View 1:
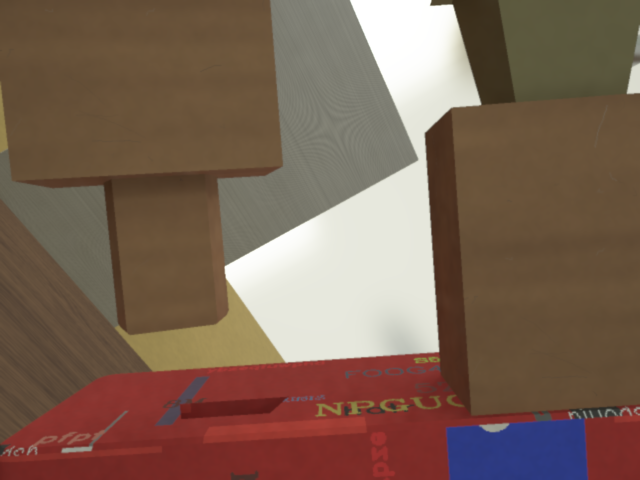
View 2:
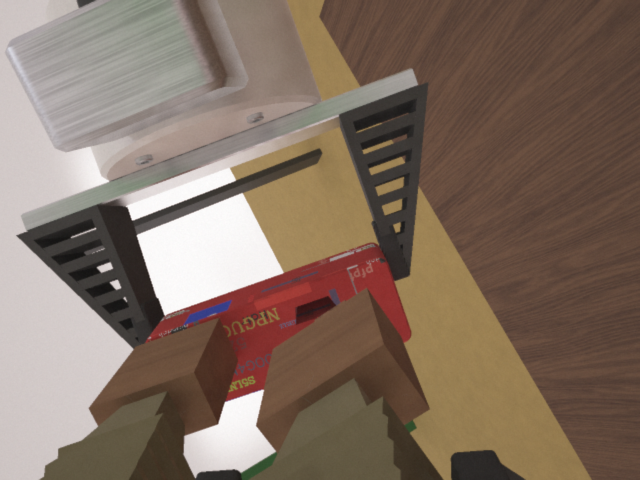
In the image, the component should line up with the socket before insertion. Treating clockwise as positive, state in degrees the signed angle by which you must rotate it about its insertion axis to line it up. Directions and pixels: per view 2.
+15°
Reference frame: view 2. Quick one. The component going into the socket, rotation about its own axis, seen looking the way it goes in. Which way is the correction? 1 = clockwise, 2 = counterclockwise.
1
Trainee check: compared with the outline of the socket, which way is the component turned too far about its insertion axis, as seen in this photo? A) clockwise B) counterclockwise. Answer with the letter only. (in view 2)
B
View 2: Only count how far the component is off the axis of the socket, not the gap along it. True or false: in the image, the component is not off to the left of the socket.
True
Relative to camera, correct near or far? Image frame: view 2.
Far
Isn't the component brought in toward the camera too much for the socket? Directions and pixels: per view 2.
Yes
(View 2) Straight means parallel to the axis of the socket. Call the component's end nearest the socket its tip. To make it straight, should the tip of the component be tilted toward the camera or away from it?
The tip should be tilted 2° toward the camera.
